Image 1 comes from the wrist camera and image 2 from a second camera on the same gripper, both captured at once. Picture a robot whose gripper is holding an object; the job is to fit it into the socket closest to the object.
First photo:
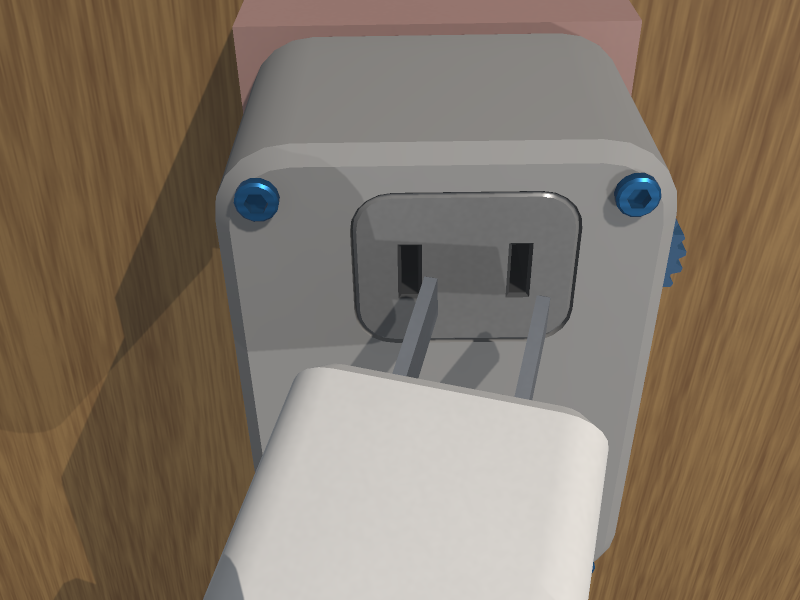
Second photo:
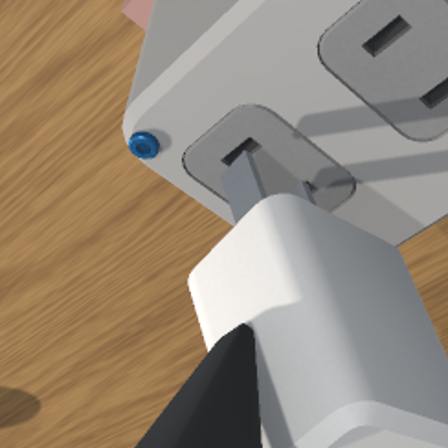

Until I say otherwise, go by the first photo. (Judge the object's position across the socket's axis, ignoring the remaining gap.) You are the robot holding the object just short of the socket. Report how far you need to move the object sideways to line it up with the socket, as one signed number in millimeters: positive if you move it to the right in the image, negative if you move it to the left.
-2.1 mm
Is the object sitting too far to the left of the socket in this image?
No
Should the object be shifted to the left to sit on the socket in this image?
Yes
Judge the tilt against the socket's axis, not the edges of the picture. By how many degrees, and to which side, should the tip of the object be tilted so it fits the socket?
17° to the left
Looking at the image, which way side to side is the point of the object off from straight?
Right
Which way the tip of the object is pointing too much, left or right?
It points too much to the right.
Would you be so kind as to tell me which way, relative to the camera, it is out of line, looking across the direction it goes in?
Away from the camera
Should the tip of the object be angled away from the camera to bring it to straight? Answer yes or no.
yes
